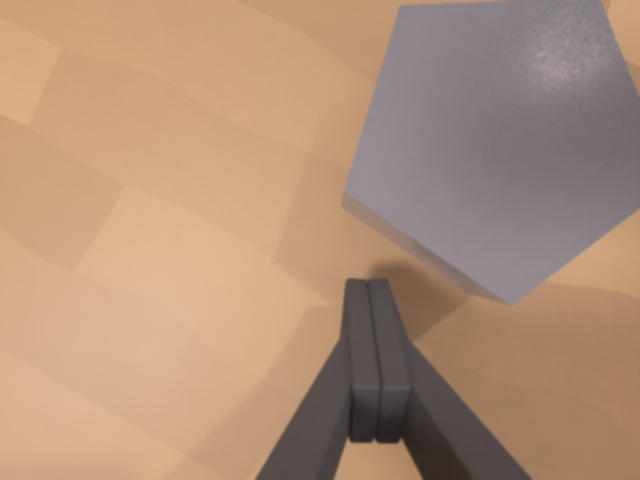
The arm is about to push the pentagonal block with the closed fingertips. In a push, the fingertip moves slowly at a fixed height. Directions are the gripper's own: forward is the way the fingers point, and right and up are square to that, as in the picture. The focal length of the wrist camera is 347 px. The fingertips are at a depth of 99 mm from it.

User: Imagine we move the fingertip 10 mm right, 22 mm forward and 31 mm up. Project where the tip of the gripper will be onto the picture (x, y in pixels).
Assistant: (399, 173)

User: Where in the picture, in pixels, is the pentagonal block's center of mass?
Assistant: (479, 151)

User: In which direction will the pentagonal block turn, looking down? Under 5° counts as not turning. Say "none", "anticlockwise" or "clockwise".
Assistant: clockwise
